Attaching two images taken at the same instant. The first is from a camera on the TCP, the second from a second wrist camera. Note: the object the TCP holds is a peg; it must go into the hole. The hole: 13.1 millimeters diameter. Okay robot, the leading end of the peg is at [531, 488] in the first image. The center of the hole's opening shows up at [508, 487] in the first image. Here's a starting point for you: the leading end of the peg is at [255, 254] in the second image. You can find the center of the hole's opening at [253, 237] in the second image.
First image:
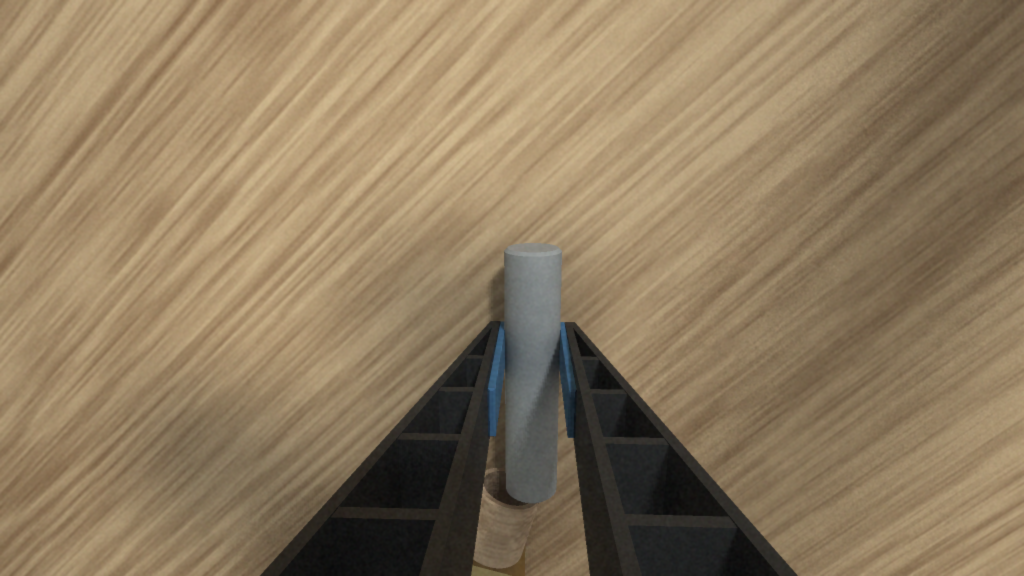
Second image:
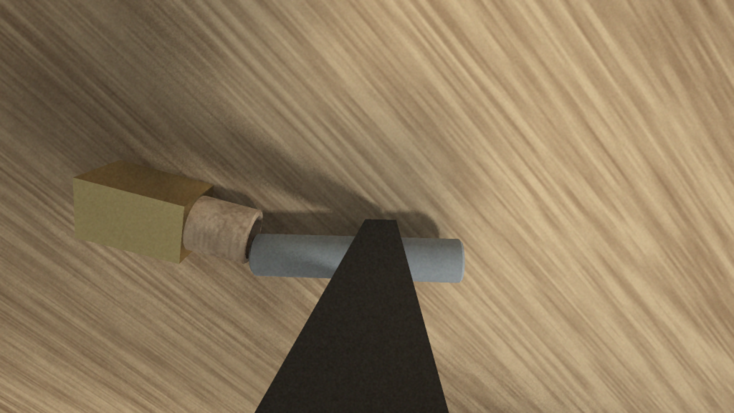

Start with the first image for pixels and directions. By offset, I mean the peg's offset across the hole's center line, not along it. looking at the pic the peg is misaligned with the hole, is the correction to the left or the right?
to the left

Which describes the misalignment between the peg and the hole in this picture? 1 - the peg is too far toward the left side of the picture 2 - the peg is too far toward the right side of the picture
2

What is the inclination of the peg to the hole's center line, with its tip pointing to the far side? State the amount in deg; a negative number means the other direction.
+4

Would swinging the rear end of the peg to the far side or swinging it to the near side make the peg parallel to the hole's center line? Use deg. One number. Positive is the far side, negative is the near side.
+4
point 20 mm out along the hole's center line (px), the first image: [531, 417]
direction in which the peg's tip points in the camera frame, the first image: [0.00, 0.97, 0.26]
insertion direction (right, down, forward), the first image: [-0.27, 0.93, 0.23]
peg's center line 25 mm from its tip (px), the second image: [338, 257]
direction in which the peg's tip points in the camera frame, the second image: [-1.00, -0.02, 0.07]
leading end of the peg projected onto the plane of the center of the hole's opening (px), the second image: [250, 253]
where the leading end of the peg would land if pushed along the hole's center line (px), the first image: [529, 494]

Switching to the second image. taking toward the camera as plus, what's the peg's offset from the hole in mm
-2.4 mm

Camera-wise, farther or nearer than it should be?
Farther
